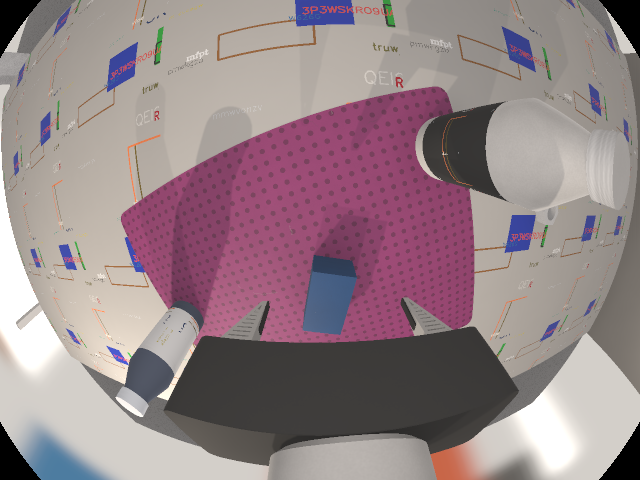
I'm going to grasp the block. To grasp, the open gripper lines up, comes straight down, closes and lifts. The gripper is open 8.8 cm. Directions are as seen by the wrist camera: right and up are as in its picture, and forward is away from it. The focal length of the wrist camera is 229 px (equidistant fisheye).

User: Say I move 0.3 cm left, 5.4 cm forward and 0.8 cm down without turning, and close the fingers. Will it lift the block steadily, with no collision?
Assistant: Yes

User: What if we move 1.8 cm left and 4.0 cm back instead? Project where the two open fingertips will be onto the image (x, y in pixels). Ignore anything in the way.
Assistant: (220, 322) and (394, 323)

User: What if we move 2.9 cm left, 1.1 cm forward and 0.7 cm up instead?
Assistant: (234, 288) and (357, 289)

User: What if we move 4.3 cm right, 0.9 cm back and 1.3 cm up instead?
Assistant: (335, 289) and (461, 281)

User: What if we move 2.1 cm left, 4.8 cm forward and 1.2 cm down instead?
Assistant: (258, 301) and (358, 301)

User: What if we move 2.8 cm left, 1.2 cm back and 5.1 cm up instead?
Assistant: (220, 226) and (365, 222)

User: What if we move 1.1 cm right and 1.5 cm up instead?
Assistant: (286, 282) and (417, 278)

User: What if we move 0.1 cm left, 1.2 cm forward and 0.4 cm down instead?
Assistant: (271, 305) and (393, 302)

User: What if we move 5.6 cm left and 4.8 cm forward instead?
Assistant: (221, 286) and (318, 288)
